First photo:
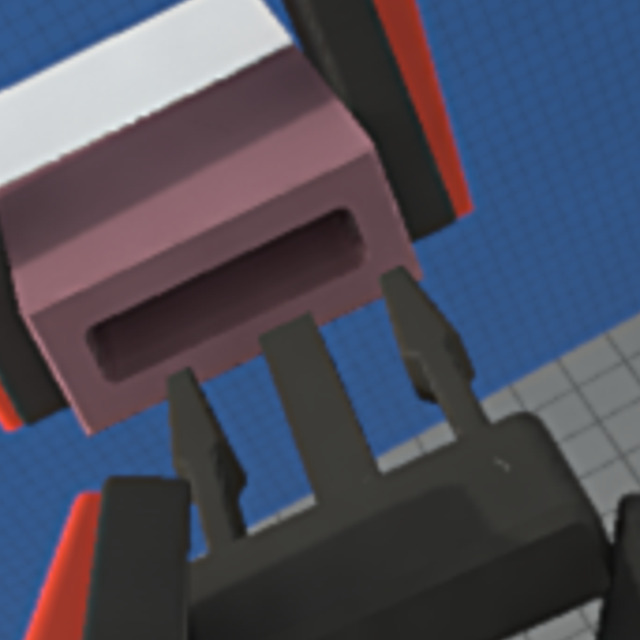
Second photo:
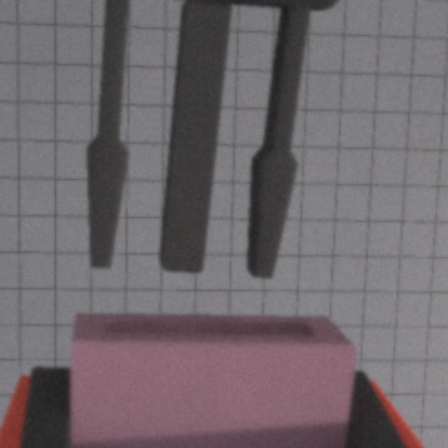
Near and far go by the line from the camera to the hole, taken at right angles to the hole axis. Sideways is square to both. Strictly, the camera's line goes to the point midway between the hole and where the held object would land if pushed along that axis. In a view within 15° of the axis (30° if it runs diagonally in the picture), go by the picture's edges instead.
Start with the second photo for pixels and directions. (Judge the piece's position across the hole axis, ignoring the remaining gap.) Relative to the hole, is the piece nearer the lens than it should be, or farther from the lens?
Farther
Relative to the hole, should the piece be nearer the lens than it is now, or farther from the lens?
Nearer
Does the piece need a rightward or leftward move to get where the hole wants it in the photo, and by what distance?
Rightward, 3.8 mm
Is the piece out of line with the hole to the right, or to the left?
left
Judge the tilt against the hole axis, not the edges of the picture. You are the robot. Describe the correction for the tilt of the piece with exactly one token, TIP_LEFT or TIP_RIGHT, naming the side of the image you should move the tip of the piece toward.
TIP_RIGHT
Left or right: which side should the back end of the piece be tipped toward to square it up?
Left
